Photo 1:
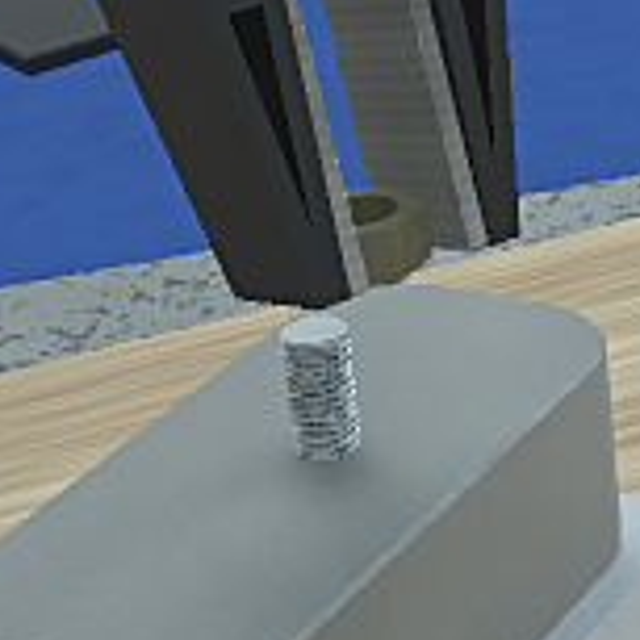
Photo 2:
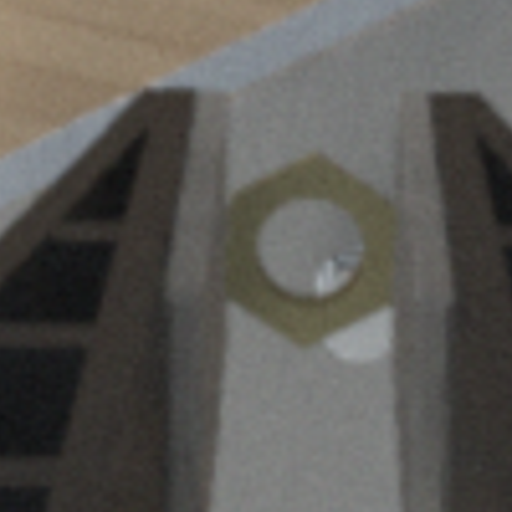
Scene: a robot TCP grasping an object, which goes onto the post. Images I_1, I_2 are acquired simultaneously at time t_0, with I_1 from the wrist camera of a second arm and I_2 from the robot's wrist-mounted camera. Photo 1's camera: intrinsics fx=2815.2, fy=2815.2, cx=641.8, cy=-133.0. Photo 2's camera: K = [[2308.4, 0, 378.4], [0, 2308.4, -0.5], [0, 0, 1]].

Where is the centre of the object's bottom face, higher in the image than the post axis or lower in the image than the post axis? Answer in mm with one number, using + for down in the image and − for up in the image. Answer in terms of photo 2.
-5

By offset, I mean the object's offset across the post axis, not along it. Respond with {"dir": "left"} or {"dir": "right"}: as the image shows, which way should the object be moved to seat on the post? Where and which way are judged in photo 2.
{"dir": "right"}

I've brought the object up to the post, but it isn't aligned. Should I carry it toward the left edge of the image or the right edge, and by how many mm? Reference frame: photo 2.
The right edge, 3 mm
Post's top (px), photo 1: (313, 329)
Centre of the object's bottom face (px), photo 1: (368, 265)
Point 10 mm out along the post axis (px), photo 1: (301, 223)
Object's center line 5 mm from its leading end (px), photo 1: (361, 211)
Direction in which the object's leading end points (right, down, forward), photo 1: [0.08, 0.95, 0.29]
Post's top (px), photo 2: (361, 314)
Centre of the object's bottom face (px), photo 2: (310, 242)
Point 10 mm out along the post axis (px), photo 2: (363, 340)
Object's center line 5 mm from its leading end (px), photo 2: (310, 253)
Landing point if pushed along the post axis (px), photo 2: (311, 230)
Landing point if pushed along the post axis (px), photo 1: (376, 337)

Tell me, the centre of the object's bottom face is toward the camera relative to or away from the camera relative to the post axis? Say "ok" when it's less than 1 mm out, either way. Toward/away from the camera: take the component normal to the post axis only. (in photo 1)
Toward

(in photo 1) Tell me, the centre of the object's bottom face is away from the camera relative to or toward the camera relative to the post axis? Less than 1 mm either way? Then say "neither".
Toward
